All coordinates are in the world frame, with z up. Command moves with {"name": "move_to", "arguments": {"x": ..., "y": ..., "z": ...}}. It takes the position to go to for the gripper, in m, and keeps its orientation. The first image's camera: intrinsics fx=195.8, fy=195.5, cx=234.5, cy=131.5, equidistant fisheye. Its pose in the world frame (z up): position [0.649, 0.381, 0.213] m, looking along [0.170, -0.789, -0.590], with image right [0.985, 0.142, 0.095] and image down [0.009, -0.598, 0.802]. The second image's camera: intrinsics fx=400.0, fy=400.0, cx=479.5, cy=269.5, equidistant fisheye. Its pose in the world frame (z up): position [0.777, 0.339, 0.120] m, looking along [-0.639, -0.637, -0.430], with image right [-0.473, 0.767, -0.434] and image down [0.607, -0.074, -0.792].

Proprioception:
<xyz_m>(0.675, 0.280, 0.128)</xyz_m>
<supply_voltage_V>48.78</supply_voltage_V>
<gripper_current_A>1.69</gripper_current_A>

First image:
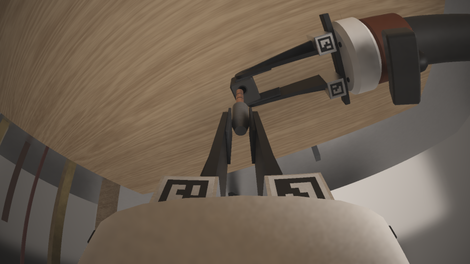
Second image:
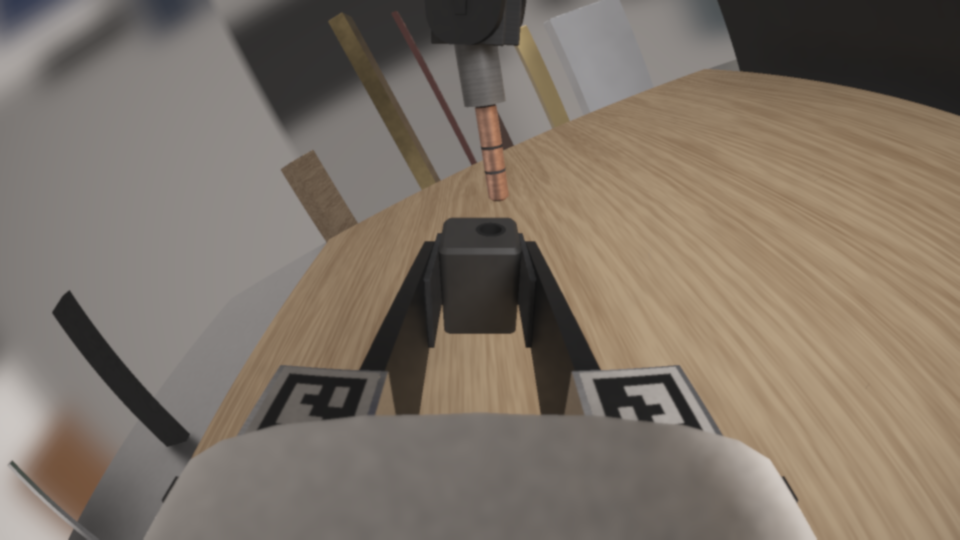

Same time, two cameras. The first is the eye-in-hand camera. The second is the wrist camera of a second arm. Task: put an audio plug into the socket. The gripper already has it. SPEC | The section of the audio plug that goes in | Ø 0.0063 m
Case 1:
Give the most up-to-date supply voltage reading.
48.78 V

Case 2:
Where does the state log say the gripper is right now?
(0.675, 0.280, 0.128)
